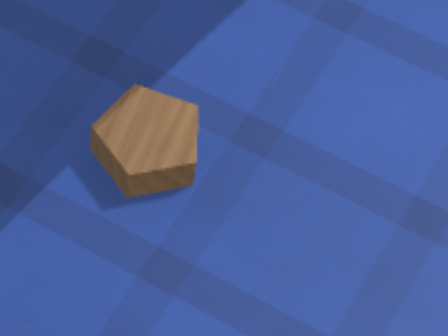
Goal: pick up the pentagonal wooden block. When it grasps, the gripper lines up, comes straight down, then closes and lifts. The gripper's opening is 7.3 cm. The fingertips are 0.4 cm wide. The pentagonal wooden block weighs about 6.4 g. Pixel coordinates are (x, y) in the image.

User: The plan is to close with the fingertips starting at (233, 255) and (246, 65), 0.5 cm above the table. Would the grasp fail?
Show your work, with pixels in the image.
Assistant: Way in: clear.
Between the pads: nothing. They close 1.2 cm to the side of it.
Answer: Yes
